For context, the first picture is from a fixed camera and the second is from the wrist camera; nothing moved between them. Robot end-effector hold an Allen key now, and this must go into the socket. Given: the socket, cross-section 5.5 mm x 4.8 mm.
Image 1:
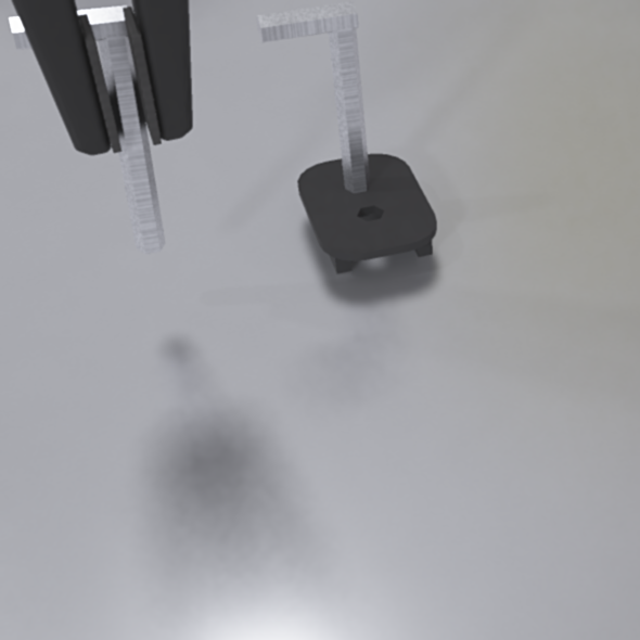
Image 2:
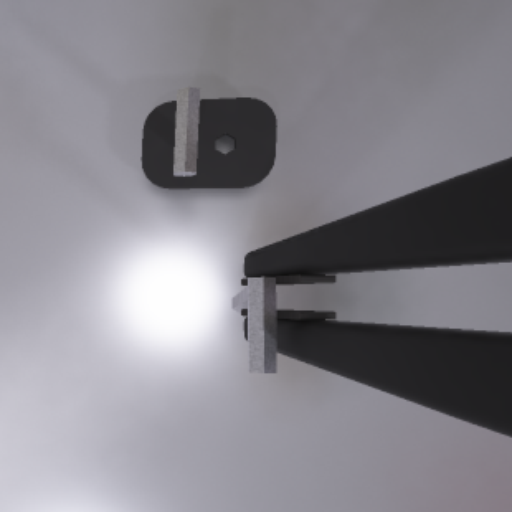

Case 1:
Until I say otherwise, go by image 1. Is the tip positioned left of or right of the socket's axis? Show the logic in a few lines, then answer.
Tip at [151, 247], socket at [370, 213]
Gap along the axis ≈ 5.6 mm
Pushed straight in, it lands at [157, 271]
Its miss has a component of 220.1 px left
Scale that way ≈ 5.39 px/mm
Offset = 220.1 / 5.39 = 40.8 mm
Answer: left
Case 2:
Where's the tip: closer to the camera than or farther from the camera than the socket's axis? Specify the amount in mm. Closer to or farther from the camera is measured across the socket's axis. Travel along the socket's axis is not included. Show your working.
Image 1: tip at [151, 247], socket at [370, 213]
Image 2: tip at [241, 303], socket at [225, 143]
Let g be the gap along the axis, d the offset away from image 1's camera, and s the offset to the right in image 1
s ≈ -40.8 mm
In image 1 it looks -3.1 mm out along the axis: 0.82 g + 0.56 d + 0.06 s = -3.1
In image 2 it looks 16.4 mm across the axis (right is positive): -0.98 d - 0.18 s = 16.4
Solving: g = 5.5 mm, d = -9.2 mm
Answer: closer, 9.2 mm
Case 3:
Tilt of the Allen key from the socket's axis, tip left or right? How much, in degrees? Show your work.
Tip at [151, 247]
30 mm back along its center line: [124, 94]
If it were straight, that would be at [113, 97]
The difference has a component of 10.9 px right
At about 6.36 px/mm, that's 10.9 / 6.36 = 1.7 mm
Its upper end leans asin(1.7 / 30) = 3° that way, so its tip points left
Answer: left, 3°
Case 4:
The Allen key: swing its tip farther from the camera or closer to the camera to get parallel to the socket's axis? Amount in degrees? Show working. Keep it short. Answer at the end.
Tip at [151, 247]
30 mm back along its center line: [124, 94]
If it were straight, that would be at [113, 97]
The difference has a component of 2.5 px farther from the camera
At about 3.01 px/mm, that's 2.5 / 3.01 = 0.8 mm
Its upper end leans asin(0.8 / 30) = 2° that way, so its tip points closer to the camera
Answer: farther, 2°
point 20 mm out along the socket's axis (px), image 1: [362, 122]
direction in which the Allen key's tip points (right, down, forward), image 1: [-0.06, 0.76, 0.65]
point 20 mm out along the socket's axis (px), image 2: [232, 122]
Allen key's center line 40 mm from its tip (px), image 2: [260, 293]
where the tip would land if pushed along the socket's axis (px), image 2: [239, 303]
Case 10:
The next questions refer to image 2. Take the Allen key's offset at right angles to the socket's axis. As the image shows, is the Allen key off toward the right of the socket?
Yes
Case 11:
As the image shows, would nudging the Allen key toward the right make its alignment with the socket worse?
Yes
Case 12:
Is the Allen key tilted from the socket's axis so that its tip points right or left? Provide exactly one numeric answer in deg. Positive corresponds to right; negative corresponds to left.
+1
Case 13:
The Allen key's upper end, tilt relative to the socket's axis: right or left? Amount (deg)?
left, 1°
